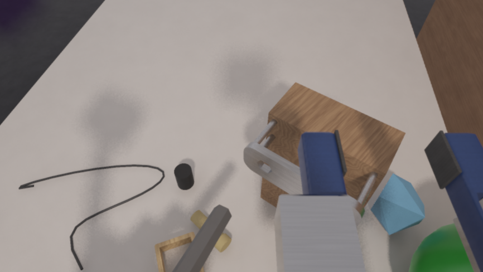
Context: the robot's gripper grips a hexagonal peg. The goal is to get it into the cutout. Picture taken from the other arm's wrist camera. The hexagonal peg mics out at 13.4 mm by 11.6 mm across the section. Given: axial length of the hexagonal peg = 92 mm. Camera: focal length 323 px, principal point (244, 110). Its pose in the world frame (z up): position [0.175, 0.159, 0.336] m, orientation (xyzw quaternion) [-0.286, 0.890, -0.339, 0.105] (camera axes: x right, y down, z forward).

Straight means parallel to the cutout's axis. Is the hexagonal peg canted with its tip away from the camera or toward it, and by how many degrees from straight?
Tip away from the camera, 17.4°
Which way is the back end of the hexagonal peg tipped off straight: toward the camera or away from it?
The back end is tipped toward the camera.
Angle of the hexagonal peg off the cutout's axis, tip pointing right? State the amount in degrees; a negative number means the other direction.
-5.7
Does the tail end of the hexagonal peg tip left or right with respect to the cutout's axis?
right
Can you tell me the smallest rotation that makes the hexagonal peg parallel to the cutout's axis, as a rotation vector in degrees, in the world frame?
[-15, 0, -11]
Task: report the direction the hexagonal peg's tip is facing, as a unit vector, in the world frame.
[0.18, -0.95, -0.26]
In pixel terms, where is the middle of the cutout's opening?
(264, 166)
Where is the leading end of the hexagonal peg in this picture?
(222, 211)
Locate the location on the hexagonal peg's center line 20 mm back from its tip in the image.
(208, 235)
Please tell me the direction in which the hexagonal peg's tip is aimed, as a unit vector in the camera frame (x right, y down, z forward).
[0.40, -0.49, 0.78]
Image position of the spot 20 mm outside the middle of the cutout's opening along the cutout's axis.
(248, 186)
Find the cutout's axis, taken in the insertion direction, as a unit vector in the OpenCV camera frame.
[0.58, -0.61, 0.54]
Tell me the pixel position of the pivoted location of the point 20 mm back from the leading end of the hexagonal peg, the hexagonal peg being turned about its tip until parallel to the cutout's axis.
(203, 236)
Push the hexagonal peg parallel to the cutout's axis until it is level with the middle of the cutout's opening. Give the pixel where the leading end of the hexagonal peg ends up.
(260, 164)
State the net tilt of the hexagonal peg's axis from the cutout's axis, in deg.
18.3
